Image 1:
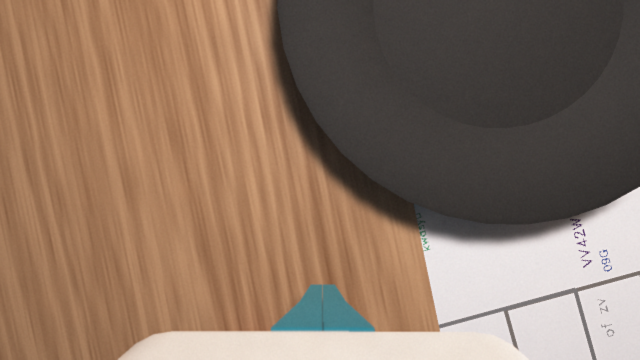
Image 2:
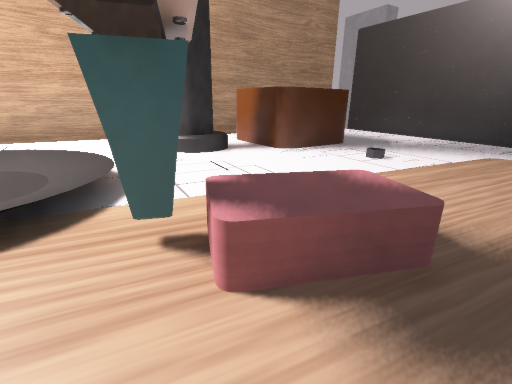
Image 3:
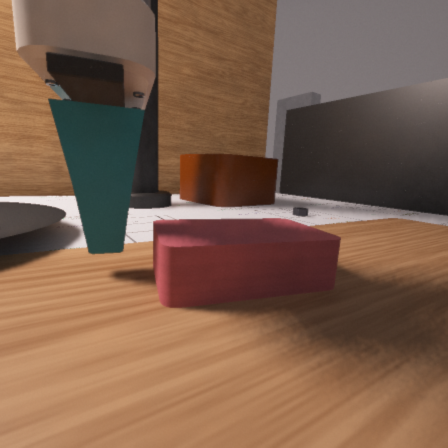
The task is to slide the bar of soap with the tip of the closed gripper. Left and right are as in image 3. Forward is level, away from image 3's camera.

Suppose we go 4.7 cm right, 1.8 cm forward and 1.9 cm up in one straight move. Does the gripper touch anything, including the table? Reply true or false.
true
